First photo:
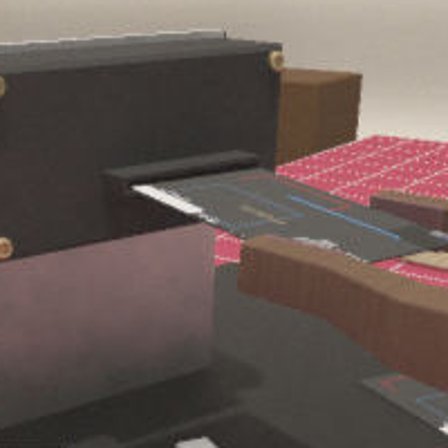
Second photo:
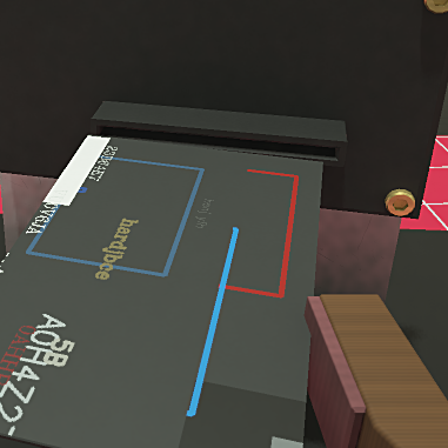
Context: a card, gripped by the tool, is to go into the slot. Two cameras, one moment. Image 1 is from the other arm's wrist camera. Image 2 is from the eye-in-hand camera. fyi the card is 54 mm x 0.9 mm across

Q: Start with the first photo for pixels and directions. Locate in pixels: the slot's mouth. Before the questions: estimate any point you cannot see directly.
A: (195, 175)
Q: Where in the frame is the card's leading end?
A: (198, 178)
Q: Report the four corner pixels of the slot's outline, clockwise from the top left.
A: (129, 182), (256, 161), (256, 168), (129, 189)
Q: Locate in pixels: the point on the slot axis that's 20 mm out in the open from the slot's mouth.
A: (235, 186)
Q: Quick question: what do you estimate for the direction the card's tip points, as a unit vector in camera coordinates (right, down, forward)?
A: [-0.52, -0.37, 0.77]
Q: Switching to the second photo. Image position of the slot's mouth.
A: (212, 142)
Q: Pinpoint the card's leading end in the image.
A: (200, 148)
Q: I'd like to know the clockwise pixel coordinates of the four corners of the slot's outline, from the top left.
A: (99, 127), (336, 149), (334, 158), (99, 135)
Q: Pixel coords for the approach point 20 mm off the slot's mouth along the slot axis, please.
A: (201, 180)
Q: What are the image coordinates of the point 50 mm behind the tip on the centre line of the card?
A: (149, 284)
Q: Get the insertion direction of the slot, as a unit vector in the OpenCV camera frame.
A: [0.25, -0.43, 0.86]
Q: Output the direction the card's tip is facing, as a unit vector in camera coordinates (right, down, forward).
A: [0.29, -0.49, 0.83]
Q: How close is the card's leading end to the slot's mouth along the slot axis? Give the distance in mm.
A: 4.4 mm
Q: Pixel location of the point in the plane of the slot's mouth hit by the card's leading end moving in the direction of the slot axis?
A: (203, 141)
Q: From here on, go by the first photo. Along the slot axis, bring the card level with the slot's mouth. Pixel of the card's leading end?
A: (190, 176)
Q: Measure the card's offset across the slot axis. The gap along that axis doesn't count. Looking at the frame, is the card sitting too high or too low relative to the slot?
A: Too low
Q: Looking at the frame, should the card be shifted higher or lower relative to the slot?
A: Higher
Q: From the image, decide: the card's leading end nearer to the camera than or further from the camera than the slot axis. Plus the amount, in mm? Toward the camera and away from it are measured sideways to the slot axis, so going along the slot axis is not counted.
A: Nearer, 2.1 mm
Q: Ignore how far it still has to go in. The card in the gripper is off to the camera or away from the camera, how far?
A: To the camera, 2.1 mm.
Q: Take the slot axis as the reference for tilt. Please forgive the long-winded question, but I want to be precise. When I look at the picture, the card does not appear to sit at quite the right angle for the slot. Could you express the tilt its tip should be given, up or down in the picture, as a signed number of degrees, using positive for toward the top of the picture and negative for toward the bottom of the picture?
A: -4°
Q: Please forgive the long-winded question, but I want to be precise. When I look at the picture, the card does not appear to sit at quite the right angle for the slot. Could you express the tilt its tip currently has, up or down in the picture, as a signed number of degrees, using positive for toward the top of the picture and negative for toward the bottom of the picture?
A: +4°
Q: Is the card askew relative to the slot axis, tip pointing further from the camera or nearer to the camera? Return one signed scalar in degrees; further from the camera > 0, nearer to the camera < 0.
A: +1
